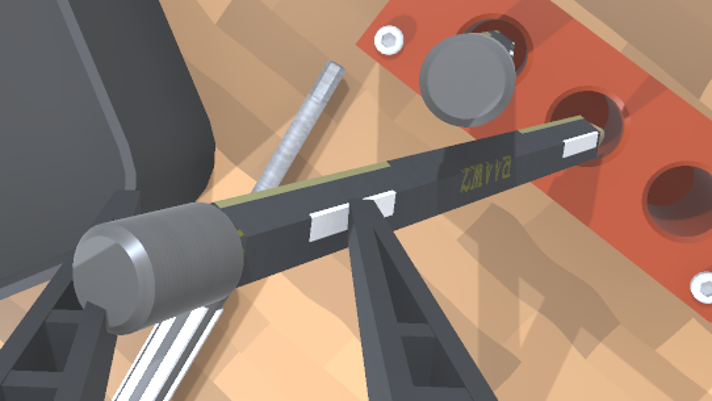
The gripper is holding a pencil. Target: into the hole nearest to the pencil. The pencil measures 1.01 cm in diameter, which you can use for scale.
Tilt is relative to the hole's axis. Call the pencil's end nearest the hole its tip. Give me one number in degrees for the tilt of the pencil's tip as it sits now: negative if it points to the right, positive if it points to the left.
-21°
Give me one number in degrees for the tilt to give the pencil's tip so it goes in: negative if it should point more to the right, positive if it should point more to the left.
+21°
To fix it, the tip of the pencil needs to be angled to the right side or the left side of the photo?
It needs to be angled to the left side.
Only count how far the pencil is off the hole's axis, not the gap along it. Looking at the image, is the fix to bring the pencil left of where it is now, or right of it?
The fix is to bring it left.
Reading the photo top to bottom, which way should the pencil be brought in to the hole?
Toward the top
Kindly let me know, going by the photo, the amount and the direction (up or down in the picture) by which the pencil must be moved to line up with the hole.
Up, 1.1 mm
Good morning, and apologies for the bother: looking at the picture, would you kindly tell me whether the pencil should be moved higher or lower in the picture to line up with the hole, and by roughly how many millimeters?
Higher, by 1.1 mm
